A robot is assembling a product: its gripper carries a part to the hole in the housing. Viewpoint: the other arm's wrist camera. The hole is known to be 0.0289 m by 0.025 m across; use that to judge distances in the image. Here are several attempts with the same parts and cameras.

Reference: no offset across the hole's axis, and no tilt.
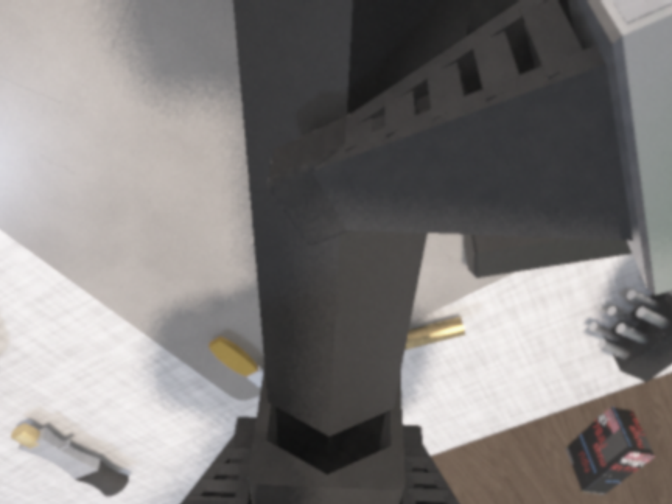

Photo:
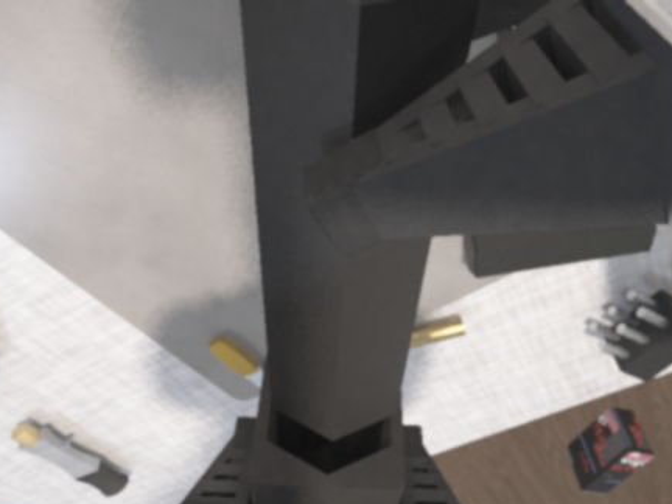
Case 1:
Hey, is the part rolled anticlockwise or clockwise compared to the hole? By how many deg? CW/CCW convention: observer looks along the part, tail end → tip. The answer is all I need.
0 degrees

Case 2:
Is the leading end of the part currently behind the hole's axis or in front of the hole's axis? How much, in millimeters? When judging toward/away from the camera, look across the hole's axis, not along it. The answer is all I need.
0 mm
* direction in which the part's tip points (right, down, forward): [-0.07, 0.63, 0.78]

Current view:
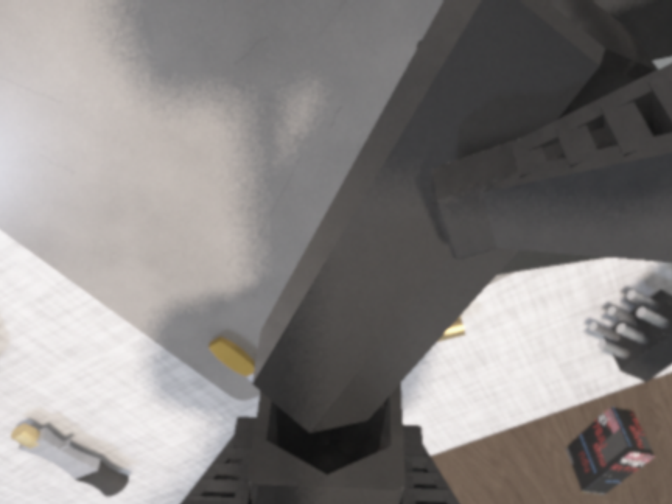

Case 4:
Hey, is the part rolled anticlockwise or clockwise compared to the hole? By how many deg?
0 degrees

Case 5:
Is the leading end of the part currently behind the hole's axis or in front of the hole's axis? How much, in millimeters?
1 mm behind
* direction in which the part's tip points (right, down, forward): [-0.46, 0.58, 0.68]

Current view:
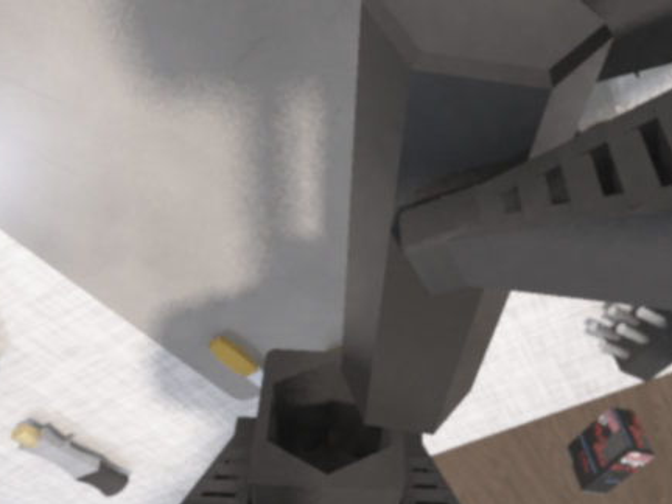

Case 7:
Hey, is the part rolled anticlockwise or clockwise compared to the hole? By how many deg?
22 degrees anticlockwise

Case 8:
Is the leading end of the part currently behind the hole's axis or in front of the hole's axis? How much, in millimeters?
6 mm behind
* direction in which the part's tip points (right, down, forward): [-0.06, 0.55, 0.83]

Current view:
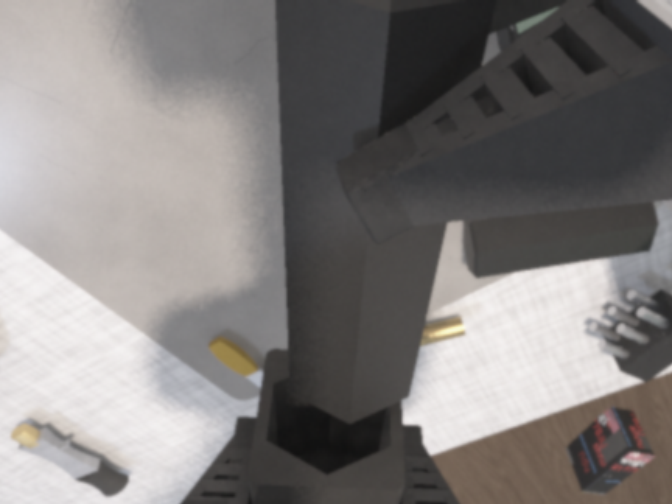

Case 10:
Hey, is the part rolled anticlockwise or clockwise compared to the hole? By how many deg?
1 degree anticlockwise

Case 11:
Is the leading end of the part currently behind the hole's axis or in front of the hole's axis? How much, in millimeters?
5 mm behind
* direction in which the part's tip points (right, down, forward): [-0.07, 0.63, 0.78]

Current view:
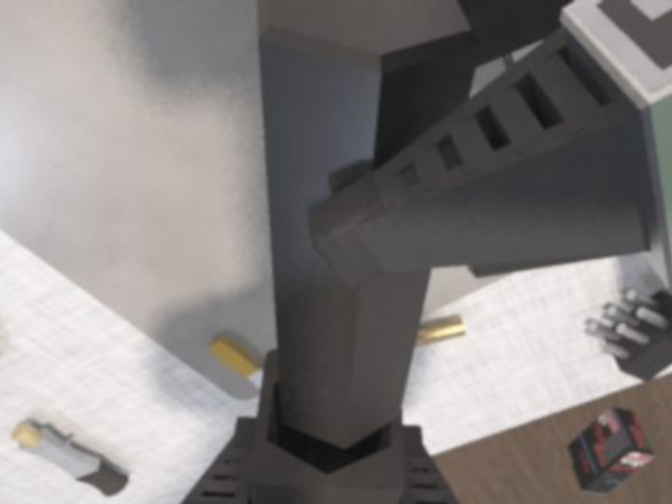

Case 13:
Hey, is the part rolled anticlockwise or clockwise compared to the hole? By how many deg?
7 degrees anticlockwise

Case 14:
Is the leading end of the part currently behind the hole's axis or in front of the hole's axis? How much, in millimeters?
2 mm behind
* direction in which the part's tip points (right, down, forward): [-0.07, 0.61, 0.79]

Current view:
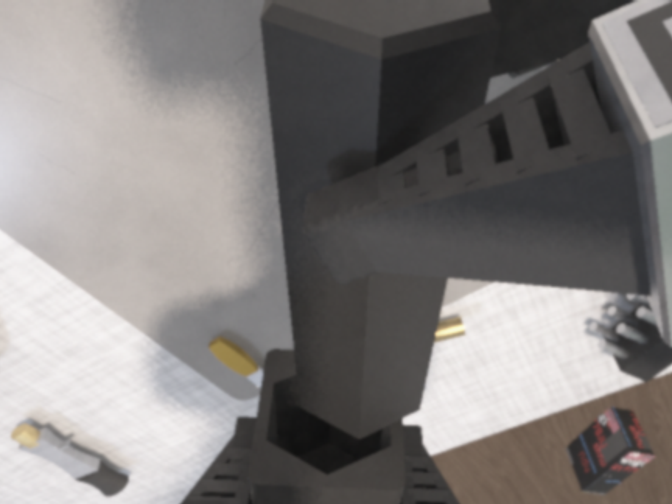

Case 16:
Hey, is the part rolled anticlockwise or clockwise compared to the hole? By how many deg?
0 degrees

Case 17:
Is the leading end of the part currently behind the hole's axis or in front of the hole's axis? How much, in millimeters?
3 mm behind
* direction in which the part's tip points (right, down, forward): [-0.03, 0.57, 0.82]

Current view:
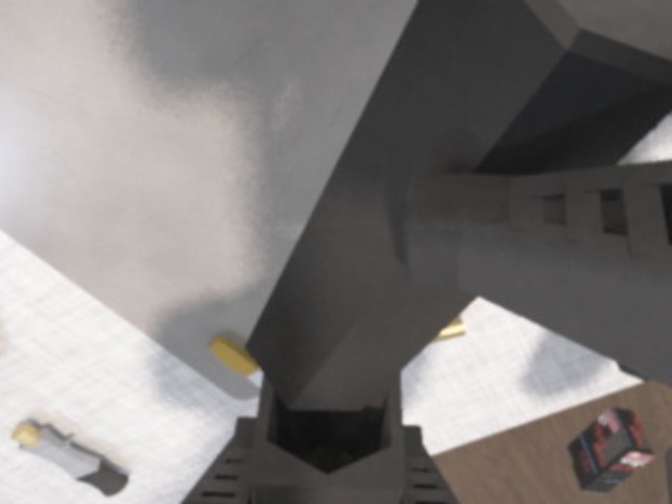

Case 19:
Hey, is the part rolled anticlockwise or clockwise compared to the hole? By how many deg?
17 degrees clockwise

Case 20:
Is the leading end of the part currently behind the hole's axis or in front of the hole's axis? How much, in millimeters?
1 mm behind
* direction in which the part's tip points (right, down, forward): [-0.39, 0.42, 0.82]
